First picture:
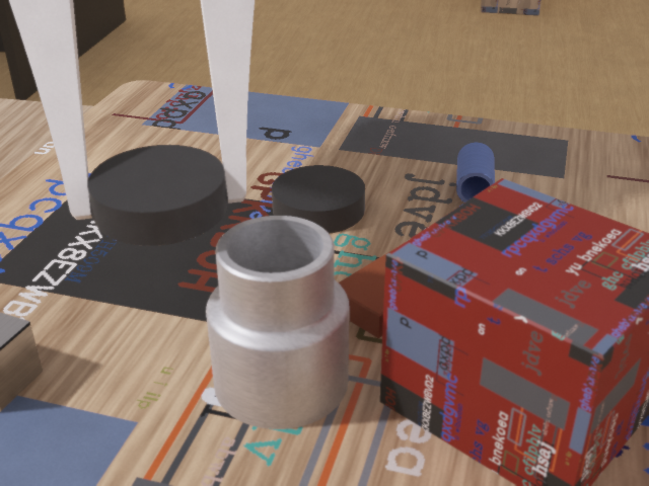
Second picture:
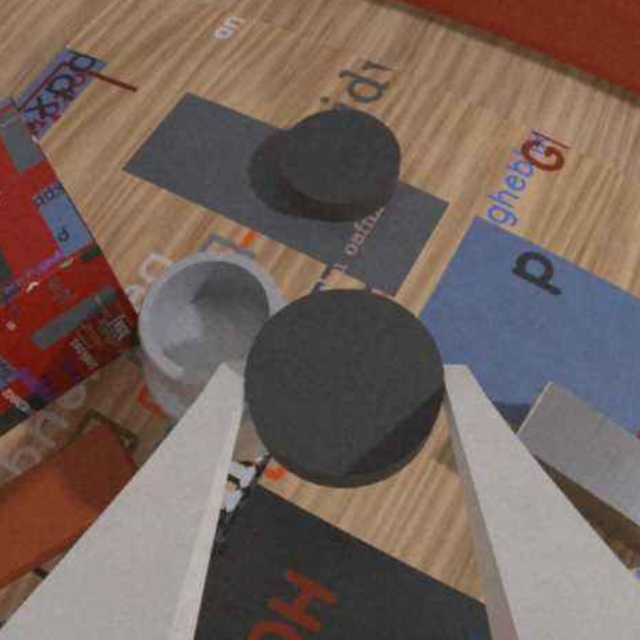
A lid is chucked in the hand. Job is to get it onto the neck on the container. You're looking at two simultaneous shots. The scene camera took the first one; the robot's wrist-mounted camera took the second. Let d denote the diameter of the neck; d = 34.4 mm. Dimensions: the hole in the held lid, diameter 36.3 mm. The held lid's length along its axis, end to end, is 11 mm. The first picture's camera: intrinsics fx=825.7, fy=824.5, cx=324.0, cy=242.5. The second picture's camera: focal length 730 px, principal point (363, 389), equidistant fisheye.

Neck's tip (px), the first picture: (275, 245)
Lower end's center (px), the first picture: (161, 208)
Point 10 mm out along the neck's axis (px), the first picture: (273, 215)
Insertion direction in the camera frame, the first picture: [0.01, 0.84, 0.55]
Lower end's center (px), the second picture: (343, 396)
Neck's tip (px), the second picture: (208, 313)
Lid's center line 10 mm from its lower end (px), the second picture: (344, 379)
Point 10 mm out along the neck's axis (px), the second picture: (201, 294)
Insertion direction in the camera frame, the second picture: [-0.03, 0.33, 0.94]
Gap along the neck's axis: 3.9 mm
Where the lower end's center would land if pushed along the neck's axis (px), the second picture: (343, 402)
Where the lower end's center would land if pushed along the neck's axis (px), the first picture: (162, 219)
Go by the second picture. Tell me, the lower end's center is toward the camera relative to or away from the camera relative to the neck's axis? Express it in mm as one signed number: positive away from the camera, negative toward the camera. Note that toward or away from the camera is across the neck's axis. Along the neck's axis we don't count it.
-28.1
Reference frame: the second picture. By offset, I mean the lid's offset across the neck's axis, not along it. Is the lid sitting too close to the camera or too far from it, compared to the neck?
Too close
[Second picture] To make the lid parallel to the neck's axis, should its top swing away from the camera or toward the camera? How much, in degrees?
Toward, 1 degree
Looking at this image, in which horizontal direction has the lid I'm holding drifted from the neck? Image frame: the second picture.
To the right.
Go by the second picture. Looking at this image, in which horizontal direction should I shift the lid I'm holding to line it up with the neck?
To the left.
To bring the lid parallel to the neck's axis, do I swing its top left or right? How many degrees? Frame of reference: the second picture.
Left, 1 degree
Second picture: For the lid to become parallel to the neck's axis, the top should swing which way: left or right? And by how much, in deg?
Left, 1 degree
